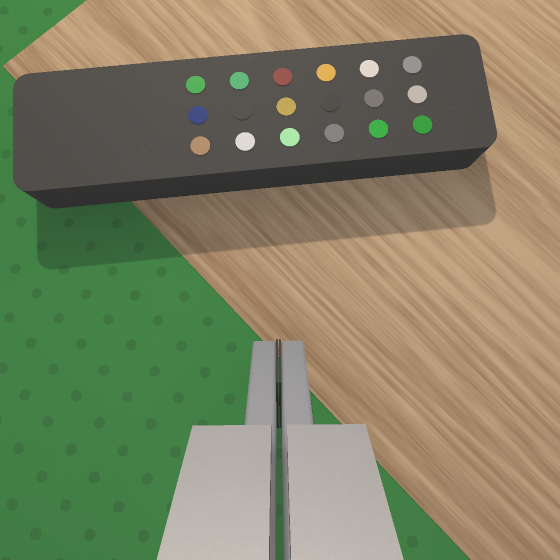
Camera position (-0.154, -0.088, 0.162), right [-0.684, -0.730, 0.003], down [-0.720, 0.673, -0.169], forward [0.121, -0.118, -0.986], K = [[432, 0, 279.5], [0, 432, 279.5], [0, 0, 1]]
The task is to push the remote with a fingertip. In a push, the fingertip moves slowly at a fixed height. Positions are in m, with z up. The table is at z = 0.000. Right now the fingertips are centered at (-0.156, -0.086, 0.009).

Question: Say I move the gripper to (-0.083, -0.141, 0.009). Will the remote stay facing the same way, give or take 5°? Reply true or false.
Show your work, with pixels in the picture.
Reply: The push goes from (278, 359) to (253, 120).
In the picture, it goes mostly up.
The center of mass is at (254, 123).
The push's line passes through the center of mass.
Pushing up, through the center of mass, slides it with almost no turn.
Answer: true

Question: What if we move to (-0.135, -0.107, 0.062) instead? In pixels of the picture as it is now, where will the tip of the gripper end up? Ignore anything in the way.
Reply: (282, 237)
